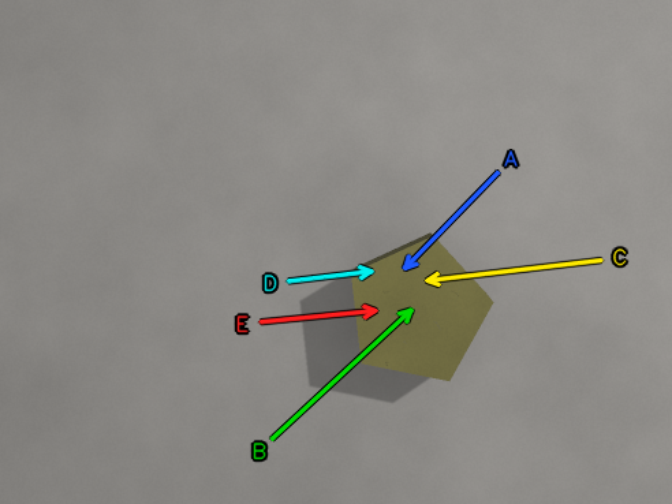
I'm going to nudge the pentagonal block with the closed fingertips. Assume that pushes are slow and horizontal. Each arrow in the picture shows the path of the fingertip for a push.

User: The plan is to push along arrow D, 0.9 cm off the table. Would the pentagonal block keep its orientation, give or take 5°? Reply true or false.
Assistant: false
